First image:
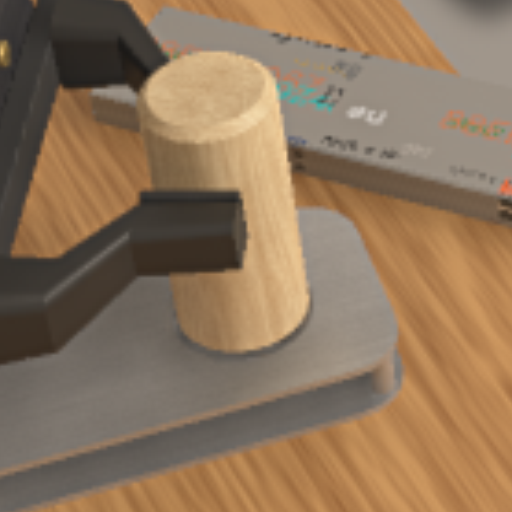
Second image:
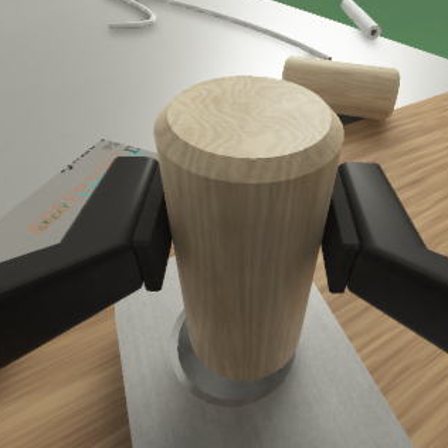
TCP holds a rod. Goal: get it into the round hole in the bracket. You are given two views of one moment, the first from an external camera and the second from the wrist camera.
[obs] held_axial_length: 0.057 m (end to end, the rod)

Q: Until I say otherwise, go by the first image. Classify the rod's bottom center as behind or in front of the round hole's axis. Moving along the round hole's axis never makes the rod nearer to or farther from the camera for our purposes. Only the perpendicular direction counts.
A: In front
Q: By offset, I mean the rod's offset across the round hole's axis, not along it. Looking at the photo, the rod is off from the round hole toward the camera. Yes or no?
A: Yes
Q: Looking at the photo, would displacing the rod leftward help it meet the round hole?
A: Yes
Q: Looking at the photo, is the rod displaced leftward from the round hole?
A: No
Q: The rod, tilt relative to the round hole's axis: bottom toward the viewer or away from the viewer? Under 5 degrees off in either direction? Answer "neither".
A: neither
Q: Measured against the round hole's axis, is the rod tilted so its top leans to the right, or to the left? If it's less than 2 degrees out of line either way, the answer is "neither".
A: neither
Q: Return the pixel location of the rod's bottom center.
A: [244, 312]
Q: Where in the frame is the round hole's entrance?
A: [238, 310]
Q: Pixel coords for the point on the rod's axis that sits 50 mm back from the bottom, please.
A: [210, 118]
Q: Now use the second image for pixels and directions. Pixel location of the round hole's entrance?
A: [233, 337]
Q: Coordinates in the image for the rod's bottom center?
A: [245, 326]
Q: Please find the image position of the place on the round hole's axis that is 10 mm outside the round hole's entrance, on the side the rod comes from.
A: [233, 314]
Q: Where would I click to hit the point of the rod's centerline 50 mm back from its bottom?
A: [249, 152]
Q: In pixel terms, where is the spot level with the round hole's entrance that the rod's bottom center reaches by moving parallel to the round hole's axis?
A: [245, 330]
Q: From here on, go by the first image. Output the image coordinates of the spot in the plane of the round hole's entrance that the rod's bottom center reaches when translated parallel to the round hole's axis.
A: [245, 319]
